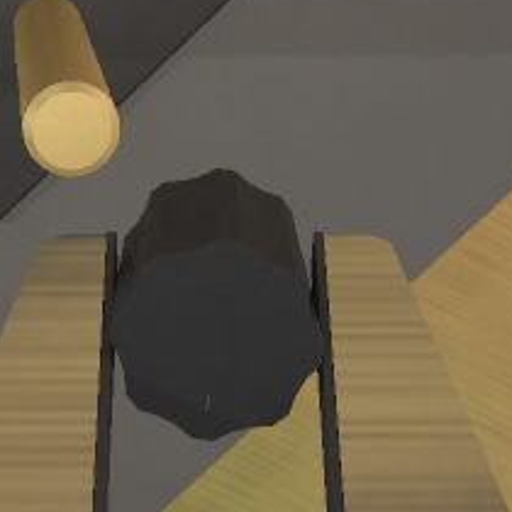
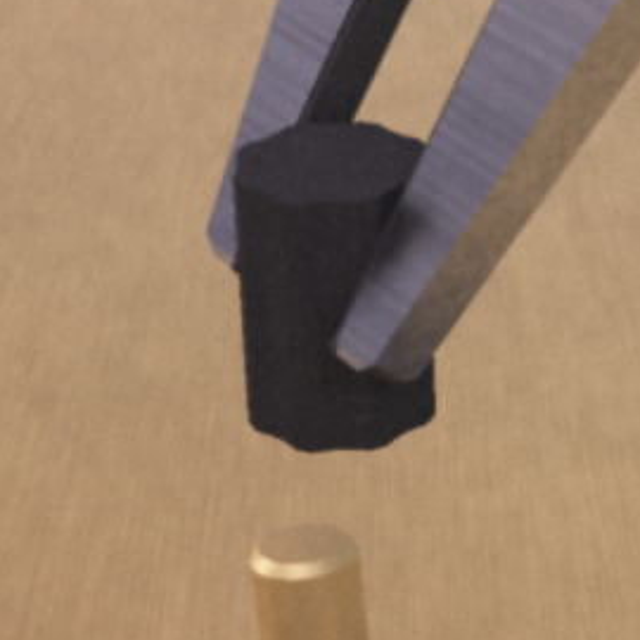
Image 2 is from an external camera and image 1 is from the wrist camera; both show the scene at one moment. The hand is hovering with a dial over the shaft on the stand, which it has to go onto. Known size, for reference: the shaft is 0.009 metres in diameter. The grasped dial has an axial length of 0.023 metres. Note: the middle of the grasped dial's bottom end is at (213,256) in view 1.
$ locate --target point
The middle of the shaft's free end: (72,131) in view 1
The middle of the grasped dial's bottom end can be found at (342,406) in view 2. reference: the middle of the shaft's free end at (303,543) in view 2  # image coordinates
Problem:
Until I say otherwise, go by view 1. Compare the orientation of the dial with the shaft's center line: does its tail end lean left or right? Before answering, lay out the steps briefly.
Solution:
Leading end at (213,256)
20 mm back along its center line: (216,327)
If it were straight, that would be at (247,328)
The difference has a component of 29.0 px left
At about 12.54 px/mm, that's 29.0 / 12.54 = 2.3 mm
Its tail end leans asin(2.3 / 20) = 7° that way, so its leading end points right
Answer: left

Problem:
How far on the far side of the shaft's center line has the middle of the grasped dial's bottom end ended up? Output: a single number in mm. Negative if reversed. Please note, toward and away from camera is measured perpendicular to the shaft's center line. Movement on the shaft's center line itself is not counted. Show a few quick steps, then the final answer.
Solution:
View 1: leading end at (213,256), shaft at (72,131)
View 2: leading end at (342,406), shaft at (303,543)
Let g be the gap along the axis, d the offset away from view 1's camera, and s the offset to the right in view 1
s ≈ 8.2 mm
In view 1 it looks 14.0 mm out along the axis: 0.22 g + 0.97 d - 0.13 s = 14.0
In view 2 it looks 11.2 mm out along the axis: 0.9 g + 0.3 d + 0.31 s = 11.2
Solving: g = 4.8 mm, d = 14.4 mm
Answer: 14.4

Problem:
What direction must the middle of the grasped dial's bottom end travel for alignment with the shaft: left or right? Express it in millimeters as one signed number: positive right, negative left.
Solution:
-8.2

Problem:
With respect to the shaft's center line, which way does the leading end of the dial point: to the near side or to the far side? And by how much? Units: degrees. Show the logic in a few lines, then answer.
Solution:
If it were straight, the dial would be seen about 19° from end-on
It's seen about 17° from end-on
Its tail end leans 19 - 17 = 2° to the near side, so its leading end points to the far side
Answer: 2 degrees to the far side
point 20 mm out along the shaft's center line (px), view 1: (84,184)
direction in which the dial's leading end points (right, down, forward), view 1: [0.00, -0.29, 0.96]
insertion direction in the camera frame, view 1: [-0.12, -0.30, 0.95]
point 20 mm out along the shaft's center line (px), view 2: (277,314)
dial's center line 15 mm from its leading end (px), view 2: (335,250)
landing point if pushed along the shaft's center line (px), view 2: (348,456)
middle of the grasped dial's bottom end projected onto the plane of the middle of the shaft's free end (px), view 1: (206,241)
